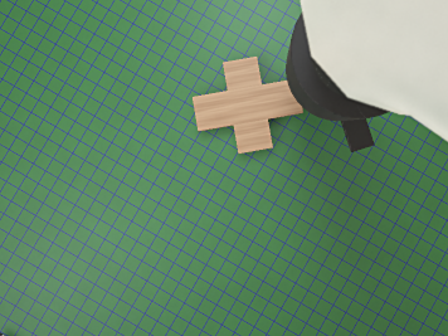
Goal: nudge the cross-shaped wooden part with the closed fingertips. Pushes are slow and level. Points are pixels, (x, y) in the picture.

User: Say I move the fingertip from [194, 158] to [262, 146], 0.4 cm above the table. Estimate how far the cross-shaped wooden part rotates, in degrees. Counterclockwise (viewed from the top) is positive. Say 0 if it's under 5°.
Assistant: 25
